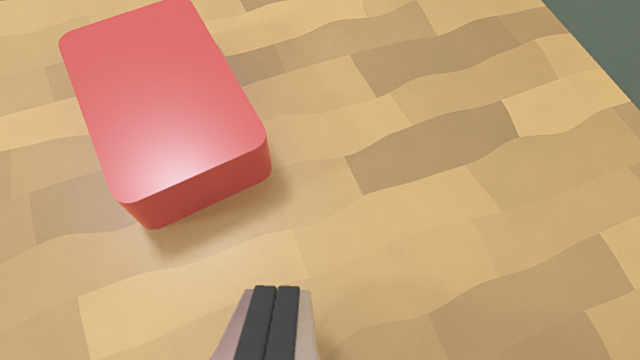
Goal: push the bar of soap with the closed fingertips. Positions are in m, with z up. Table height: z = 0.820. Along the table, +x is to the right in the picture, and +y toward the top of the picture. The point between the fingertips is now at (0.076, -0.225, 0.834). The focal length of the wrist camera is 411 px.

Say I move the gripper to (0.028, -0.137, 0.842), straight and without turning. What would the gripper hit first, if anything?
The bar of soap
